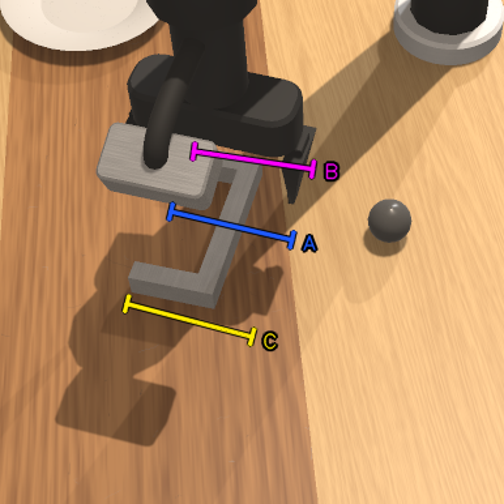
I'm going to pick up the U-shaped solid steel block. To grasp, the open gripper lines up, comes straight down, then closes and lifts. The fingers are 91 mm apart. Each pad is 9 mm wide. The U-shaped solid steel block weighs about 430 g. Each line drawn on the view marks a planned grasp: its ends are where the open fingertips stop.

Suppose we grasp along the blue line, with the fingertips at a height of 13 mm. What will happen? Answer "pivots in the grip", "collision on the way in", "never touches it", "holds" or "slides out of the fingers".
holds
